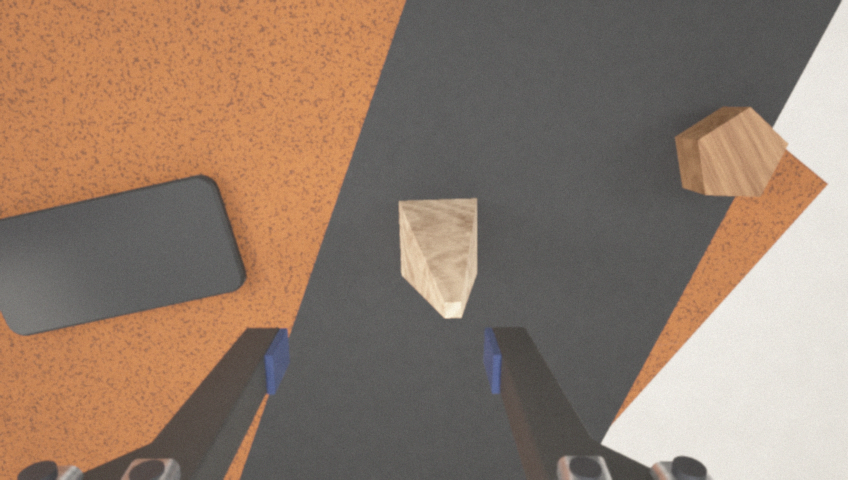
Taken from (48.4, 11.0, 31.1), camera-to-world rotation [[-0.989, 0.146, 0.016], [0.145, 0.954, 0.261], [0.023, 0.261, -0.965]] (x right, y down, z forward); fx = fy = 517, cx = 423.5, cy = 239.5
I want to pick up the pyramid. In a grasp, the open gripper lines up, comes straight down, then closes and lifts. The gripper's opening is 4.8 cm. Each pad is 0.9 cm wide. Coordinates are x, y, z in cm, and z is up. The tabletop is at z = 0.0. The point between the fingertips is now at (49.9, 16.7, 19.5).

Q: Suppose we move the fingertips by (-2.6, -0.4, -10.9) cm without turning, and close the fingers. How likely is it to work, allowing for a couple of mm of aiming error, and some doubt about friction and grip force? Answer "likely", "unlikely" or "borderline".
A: unlikely

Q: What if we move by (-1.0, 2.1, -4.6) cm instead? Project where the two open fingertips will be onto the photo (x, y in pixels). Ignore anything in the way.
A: (363, 335) and (502, 335)

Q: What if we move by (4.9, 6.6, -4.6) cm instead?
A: (224, 468) and (355, 467)

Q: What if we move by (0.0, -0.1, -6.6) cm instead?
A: (329, 260) and (459, 261)

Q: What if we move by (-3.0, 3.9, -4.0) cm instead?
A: (427, 383) and (567, 382)

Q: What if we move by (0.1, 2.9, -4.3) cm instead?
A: (334, 363) and (475, 363)

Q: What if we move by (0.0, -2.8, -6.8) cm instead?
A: (315, 186) and (449, 187)

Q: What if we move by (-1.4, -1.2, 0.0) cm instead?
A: (336, 290) and (536, 290)

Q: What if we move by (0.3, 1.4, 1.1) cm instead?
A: (278, 422) and (484, 421)
